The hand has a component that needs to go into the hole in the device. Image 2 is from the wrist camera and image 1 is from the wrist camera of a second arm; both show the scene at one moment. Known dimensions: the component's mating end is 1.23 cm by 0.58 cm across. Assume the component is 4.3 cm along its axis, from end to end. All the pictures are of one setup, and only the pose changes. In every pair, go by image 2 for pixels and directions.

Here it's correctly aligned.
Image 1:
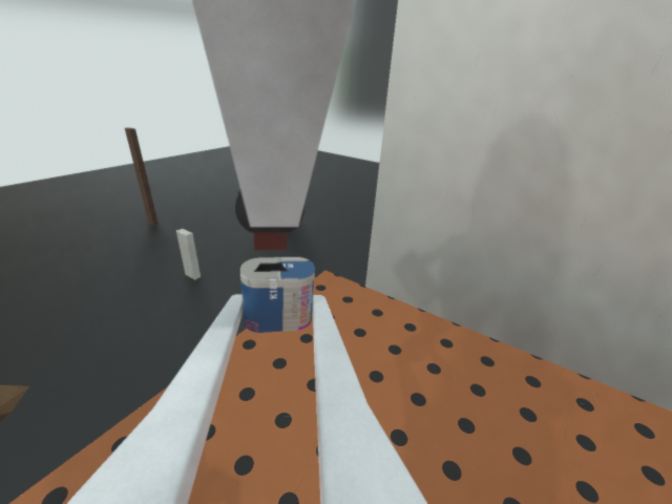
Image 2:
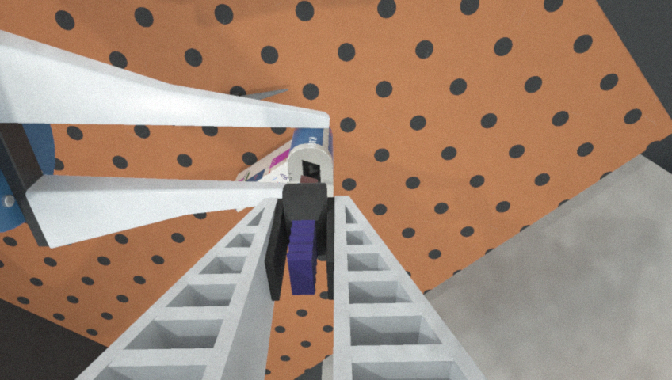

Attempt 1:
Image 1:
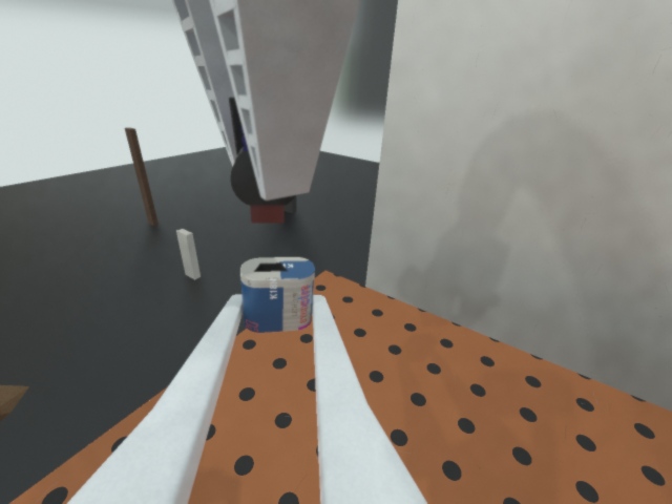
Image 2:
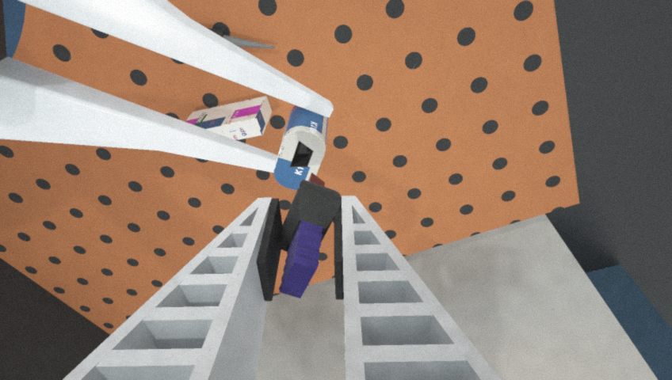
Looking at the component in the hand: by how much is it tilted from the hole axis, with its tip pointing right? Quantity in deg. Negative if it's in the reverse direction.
2
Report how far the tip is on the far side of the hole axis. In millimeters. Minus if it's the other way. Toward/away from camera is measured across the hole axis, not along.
0.3
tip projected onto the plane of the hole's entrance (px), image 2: (317, 159)
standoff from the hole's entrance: 17.9 mm
